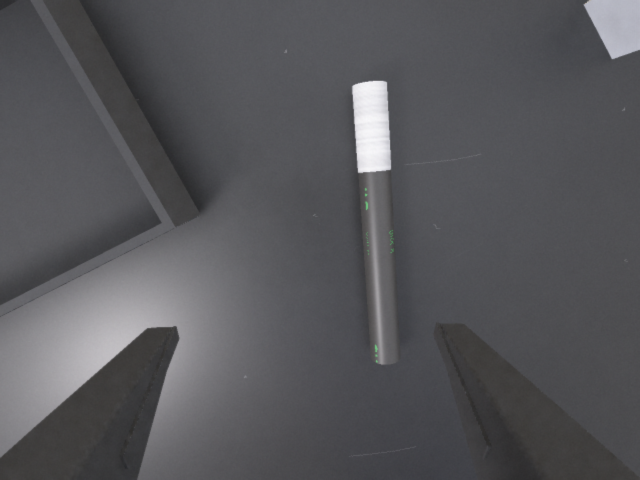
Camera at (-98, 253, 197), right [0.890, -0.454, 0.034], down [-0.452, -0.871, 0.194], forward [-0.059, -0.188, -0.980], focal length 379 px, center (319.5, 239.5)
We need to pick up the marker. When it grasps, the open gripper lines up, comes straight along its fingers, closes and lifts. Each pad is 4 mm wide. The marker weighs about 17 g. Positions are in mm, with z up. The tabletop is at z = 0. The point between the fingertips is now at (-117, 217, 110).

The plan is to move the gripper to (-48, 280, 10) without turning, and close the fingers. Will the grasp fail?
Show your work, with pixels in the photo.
Open fingertips: (308, 60) and (443, 62)
Their height above the table: 10 mm
Way in: clear.
Between the pads: nothing. They close 5 mm to the side of it.
Answer: Yes.
